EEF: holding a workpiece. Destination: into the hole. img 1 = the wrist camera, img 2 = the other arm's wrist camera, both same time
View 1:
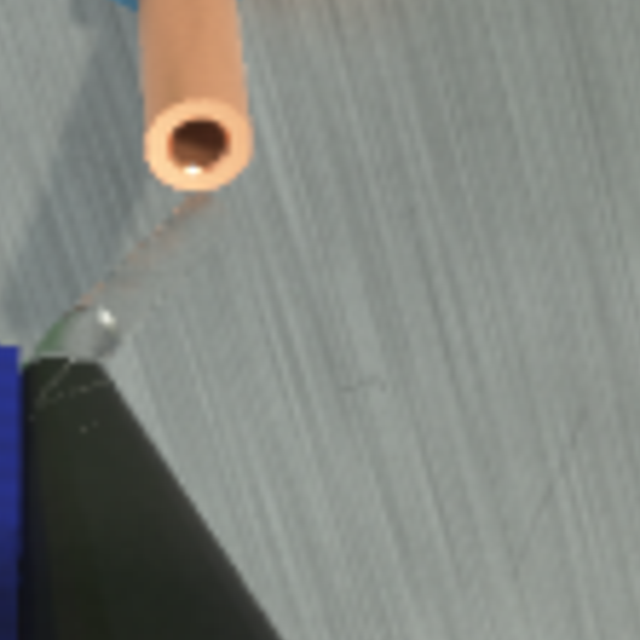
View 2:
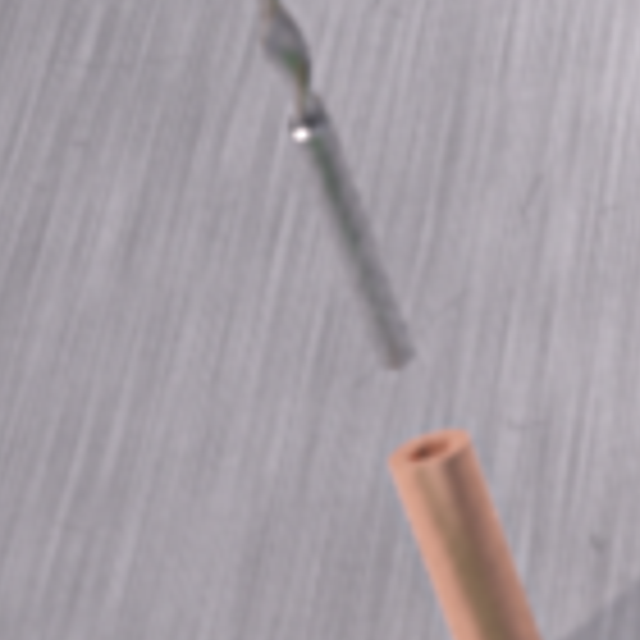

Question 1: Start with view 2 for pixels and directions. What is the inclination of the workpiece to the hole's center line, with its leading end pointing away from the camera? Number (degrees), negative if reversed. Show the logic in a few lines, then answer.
If it were straight, the workpiece would be seen about 72° from end-on
It's seen about 45° from end-on
Its back end leans 72 - 45 = 27° towards the camera, so its leading end points away from the camera
Final answer: +27
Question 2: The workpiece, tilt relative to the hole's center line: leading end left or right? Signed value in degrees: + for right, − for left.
0
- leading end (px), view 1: (205, 218)
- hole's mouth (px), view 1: (199, 145)
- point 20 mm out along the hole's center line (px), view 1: (216, 352)
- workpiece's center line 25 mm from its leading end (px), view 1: (82, 341)
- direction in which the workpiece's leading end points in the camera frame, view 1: [0.32, -0.42, 0.85]
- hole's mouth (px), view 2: (428, 448)
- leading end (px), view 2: (395, 357)
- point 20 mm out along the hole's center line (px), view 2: (338, 200)
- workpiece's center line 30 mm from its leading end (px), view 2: (285, 54)
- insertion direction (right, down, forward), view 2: [0.27, 0.84, 0.48]
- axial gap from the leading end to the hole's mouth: 7.6 mm
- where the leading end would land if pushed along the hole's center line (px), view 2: (428, 449)
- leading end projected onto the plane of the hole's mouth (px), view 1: (199, 145)
